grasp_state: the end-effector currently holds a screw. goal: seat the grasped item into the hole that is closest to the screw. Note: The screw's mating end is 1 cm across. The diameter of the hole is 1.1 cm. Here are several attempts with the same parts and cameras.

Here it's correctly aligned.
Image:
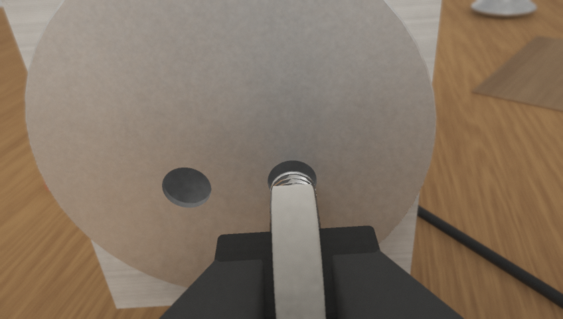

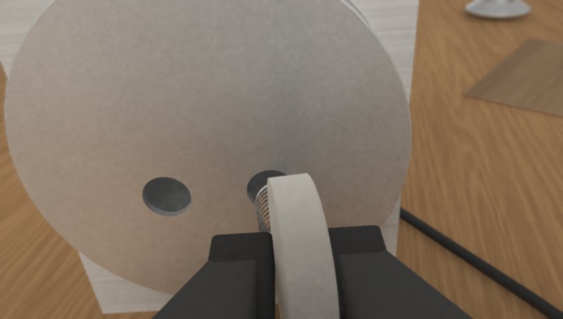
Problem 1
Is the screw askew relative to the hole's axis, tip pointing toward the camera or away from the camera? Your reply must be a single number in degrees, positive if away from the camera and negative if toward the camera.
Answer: 8

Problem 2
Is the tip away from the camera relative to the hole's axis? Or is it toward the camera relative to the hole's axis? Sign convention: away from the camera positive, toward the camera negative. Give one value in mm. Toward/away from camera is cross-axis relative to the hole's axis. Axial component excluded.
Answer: 0.3

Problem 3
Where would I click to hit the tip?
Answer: (277, 200)

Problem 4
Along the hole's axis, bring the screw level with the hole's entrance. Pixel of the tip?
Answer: (277, 191)

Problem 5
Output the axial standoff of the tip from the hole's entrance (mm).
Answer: 3.3 mm

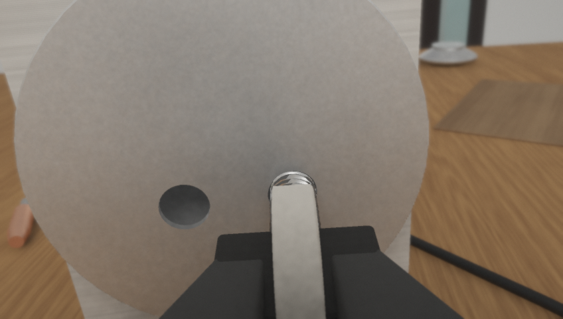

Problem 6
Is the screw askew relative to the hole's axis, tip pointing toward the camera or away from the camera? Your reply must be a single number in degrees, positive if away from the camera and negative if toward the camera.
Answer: -6

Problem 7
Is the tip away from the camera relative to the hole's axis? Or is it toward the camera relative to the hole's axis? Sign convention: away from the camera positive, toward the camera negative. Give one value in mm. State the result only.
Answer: -1.6

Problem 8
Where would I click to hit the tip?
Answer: (292, 189)

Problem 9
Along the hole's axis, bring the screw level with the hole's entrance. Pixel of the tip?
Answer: (292, 187)

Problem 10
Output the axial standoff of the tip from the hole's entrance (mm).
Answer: 1.0 mm
